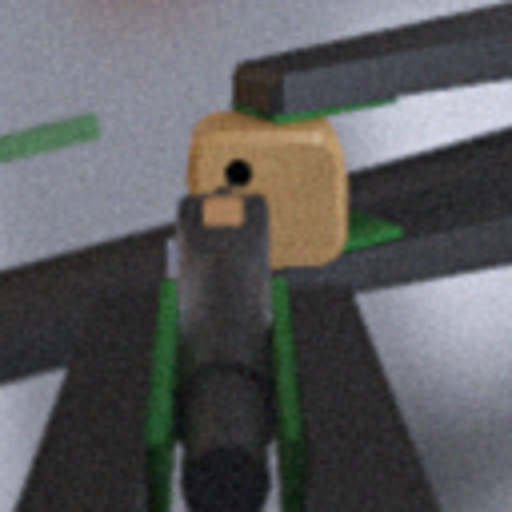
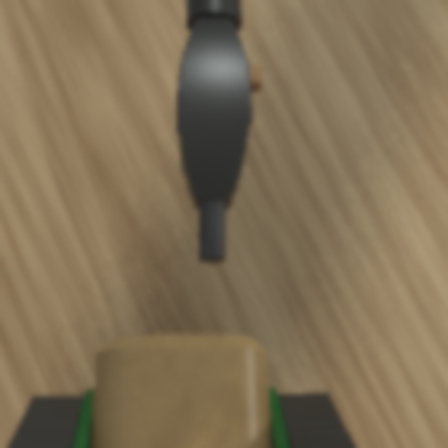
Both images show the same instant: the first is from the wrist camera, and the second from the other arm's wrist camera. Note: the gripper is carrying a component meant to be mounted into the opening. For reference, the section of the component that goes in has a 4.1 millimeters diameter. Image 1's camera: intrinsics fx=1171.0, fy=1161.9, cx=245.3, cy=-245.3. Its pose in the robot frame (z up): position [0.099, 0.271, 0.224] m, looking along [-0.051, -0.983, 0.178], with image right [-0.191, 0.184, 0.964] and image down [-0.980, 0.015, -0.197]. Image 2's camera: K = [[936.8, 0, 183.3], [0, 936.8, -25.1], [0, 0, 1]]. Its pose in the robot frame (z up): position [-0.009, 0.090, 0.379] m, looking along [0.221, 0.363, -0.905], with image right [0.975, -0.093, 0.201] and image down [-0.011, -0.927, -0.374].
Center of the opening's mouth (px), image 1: (238, 173)
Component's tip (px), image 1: (222, 199)
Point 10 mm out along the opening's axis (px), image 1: (239, 192)
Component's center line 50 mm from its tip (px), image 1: (224, 330)
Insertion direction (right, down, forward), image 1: [-0.02, 0.07, 1.00]
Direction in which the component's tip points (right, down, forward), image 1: [-0.02, 0.10, 0.99]
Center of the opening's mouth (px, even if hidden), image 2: (213, 355)
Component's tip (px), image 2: (212, 260)
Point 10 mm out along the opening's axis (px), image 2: (211, 281)
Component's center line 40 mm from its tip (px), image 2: (213, 20)
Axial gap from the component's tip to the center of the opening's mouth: 13.6 mm
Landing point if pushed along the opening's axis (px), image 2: (214, 358)
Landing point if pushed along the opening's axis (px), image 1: (223, 173)
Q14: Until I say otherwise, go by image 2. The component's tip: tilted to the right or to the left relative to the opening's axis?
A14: Left
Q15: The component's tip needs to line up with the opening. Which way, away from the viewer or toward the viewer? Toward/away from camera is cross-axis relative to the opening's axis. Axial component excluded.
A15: Toward
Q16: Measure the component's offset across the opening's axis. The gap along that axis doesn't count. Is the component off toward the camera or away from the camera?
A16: away from the camera
